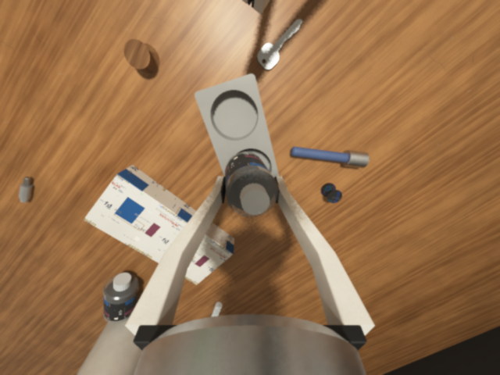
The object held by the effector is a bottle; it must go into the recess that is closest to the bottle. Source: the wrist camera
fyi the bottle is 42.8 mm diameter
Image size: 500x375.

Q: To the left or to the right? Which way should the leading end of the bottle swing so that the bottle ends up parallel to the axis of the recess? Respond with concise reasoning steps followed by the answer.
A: Leading end at [244, 170]
50 mm back along its center line: [251, 190]
If it were straight, that would be at [245, 190]
The difference has a component of 6.2 px to the right
At about 1.19 px/mm, that's 6.2 / 1.19 = 5.2 mm
Its tail end leans asin(5.2 / 50) = 6° that way, so its leading end points to the left
Final answer: right
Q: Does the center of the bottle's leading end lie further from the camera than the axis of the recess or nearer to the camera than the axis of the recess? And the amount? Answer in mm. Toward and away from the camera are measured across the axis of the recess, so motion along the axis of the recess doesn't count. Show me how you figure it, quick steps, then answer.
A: Leading end at [244, 170], recess at [250, 169]
Gap along the axis ≈ 6.8 mm
Pushed straight in, it lands at [244, 168]
Its miss has a component of 1.3 px nearer to the camera
Scale that way ≈ 0.85 px/mm
Offset = 1.3 / 0.85 = 1.5 mm
Final answer: 1.5 mm nearer
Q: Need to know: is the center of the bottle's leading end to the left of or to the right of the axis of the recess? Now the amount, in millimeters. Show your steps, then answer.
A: Leading end at [244, 170], recess at [250, 169]
Gap along the axis ≈ 6.8 mm
Pushed straight in, it lands at [244, 168]
Its miss has a component of 6.0 px to the left
Scale that way ≈ 0.9 px/mm
Offset = 6.0 / 0.9 = 6.7 mm
Final answer: 6.7 mm left
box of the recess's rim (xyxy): [229, 148, 271, 188]
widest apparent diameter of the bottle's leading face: 36 px
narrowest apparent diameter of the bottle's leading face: 34 px
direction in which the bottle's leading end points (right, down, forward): [-0.14, -0.41, 0.90]
